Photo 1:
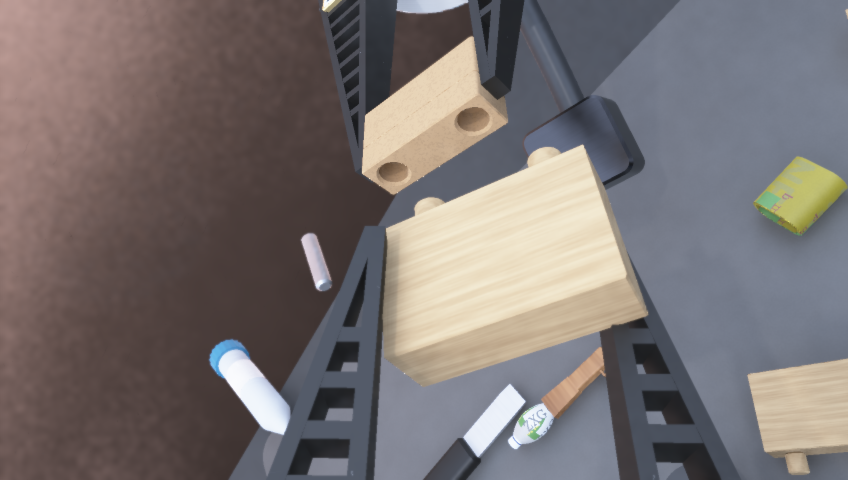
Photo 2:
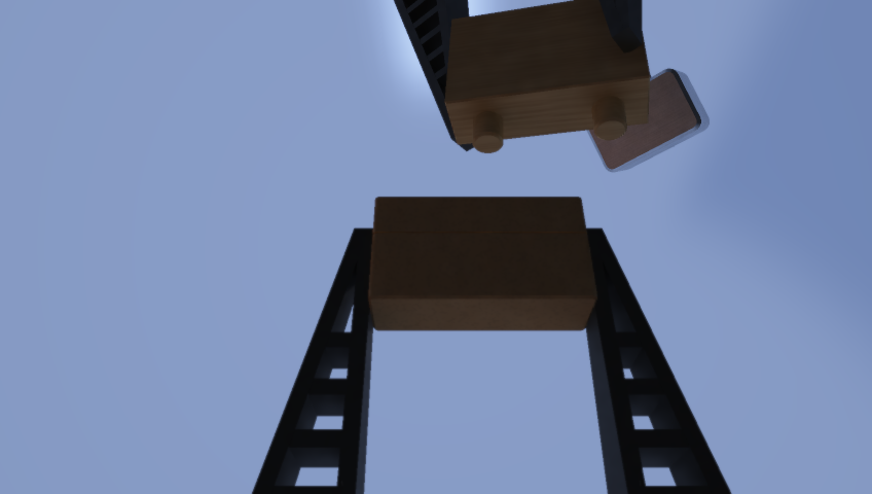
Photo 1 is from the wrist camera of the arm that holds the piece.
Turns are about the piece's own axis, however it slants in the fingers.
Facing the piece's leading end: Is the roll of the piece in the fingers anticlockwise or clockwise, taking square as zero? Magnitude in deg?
clockwise, 28°
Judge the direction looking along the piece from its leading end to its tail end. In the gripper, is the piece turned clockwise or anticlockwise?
clockwise
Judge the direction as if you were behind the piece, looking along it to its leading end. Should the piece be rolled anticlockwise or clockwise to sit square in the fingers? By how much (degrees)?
clockwise, 28°
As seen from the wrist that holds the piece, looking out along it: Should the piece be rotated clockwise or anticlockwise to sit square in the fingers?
clockwise
